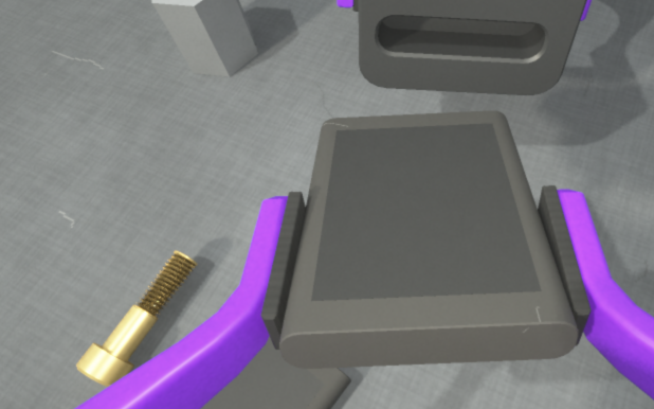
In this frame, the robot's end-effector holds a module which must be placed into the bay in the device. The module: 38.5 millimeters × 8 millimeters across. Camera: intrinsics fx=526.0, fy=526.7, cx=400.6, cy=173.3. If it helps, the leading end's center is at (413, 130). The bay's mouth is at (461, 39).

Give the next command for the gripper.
Swing the module's back end 3° left and 9° away from the camera, pivoting on its leading end. Roll it 6° clockwise, as seen from its back end. Move the module 11.8 mm right and 1.7 mm towards the camera. Then slide it straight in.
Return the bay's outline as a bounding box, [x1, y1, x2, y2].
[378, 17, 545, 60]
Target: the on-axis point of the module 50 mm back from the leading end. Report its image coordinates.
(427, 335)
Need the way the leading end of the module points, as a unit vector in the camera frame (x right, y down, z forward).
[-0.02, -0.61, 0.80]
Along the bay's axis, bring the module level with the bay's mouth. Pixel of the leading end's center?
(413, 49)
